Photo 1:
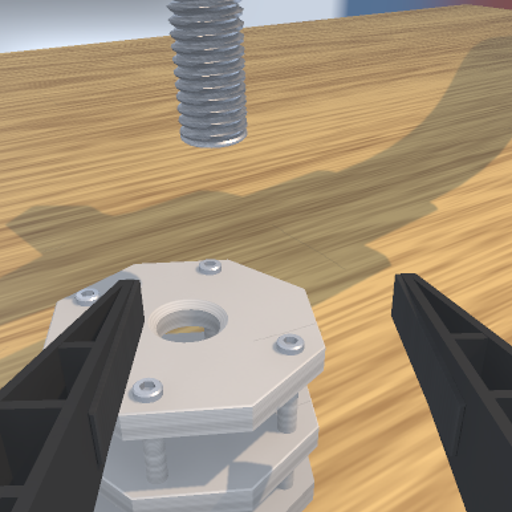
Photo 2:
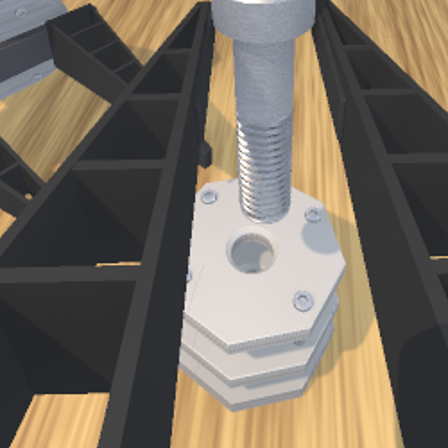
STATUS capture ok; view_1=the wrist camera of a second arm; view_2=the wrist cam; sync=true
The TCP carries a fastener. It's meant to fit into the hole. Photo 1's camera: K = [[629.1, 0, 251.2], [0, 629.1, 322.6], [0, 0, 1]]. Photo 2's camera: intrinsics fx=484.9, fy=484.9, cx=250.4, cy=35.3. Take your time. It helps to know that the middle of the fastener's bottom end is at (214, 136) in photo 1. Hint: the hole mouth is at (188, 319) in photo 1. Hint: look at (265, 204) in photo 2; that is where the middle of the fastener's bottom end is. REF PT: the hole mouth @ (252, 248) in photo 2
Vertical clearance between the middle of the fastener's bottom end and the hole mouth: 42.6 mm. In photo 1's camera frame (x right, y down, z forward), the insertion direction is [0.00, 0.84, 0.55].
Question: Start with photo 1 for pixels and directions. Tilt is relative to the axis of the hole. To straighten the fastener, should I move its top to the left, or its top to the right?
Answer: Top to the right
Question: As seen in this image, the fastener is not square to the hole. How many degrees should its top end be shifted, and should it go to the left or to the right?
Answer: 2 degrees, to the right
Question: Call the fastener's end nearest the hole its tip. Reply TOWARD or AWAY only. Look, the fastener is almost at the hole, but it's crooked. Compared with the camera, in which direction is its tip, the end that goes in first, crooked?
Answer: AWAY
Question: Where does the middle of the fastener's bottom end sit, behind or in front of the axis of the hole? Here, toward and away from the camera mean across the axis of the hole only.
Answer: Behind
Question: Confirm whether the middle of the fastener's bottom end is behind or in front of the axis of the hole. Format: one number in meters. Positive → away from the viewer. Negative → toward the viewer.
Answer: 0.0107
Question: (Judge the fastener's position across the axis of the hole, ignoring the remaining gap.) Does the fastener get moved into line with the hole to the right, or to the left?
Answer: left
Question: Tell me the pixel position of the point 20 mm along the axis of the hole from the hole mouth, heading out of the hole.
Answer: (183, 247)
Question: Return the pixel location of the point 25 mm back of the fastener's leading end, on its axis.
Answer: (206, 17)
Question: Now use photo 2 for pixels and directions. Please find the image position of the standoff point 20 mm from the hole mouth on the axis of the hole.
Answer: (252, 215)
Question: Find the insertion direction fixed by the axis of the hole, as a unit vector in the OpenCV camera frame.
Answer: [0.00, 0.84, 0.55]
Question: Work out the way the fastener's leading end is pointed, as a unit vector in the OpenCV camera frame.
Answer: [0.02, 0.87, 0.49]
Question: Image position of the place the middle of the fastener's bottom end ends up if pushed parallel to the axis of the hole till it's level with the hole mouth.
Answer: (263, 281)
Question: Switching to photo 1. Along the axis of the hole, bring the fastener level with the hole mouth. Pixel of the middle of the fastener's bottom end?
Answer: (218, 296)
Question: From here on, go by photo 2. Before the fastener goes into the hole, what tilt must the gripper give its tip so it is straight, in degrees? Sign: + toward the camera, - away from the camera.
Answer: -3°
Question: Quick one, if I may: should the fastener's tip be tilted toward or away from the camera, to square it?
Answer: Away
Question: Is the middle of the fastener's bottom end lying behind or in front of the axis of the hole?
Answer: In front
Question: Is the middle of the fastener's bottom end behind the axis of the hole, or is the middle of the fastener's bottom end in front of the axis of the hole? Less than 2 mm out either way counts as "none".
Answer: In front
